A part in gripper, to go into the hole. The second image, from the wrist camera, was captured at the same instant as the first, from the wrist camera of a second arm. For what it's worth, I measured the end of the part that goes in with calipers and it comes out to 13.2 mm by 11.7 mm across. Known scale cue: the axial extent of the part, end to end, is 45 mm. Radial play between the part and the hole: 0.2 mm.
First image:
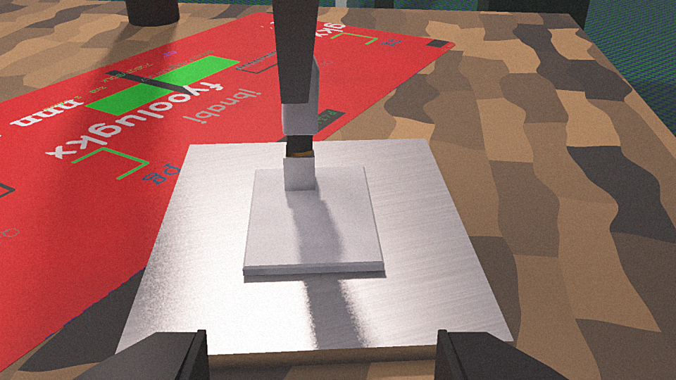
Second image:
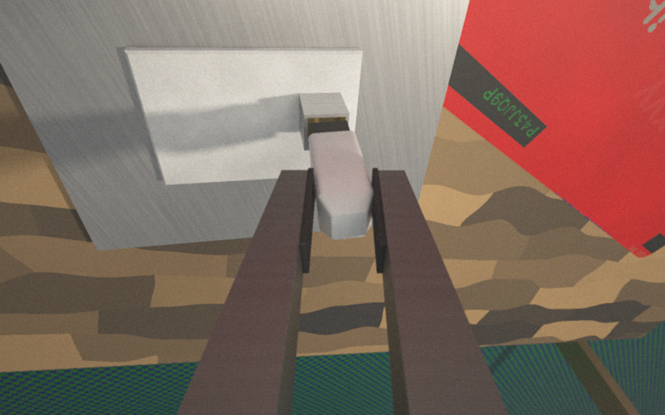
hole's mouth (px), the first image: (298,149)
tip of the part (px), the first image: (299,146)
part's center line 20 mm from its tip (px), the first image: (299,107)
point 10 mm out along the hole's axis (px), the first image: (298,130)
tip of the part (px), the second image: (328,135)
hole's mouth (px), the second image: (326,132)
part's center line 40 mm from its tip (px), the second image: (346,212)
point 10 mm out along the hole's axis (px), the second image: (330,147)
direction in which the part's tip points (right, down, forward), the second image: [-0.15, -0.68, 0.72]
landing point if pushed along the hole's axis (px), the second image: (328,133)
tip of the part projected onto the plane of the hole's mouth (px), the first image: (299,149)

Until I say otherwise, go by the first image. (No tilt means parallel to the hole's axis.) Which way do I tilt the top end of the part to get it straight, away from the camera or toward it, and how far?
Away from the camera, 2 degrees

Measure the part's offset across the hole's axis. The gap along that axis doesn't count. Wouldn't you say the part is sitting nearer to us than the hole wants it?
No

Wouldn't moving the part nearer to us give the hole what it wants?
Yes

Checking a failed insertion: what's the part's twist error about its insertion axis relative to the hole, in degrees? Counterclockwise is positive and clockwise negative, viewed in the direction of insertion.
4°

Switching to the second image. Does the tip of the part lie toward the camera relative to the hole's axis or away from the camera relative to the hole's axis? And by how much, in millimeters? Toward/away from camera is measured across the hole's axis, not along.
away, 0.5 mm
